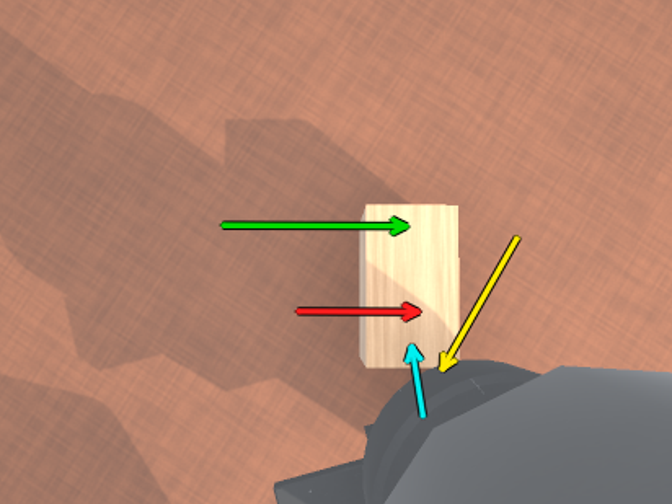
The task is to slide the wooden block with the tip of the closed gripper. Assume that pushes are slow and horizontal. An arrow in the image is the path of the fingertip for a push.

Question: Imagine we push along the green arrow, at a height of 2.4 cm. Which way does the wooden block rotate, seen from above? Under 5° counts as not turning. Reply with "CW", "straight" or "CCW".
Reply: CW
